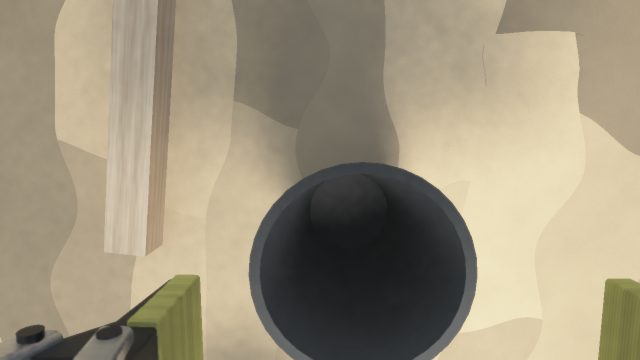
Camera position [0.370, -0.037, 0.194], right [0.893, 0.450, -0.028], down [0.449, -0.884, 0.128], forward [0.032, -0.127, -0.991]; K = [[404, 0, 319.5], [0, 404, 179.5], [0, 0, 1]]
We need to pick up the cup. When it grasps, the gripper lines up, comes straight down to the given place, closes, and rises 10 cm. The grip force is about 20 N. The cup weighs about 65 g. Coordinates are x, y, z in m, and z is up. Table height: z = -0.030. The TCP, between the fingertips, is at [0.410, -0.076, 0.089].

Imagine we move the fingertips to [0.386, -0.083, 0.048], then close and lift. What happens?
It's held firmly, and lifts cleanly.

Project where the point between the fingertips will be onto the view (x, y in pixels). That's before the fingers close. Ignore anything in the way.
[315, 257]

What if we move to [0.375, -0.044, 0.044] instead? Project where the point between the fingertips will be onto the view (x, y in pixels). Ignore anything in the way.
[335, 151]
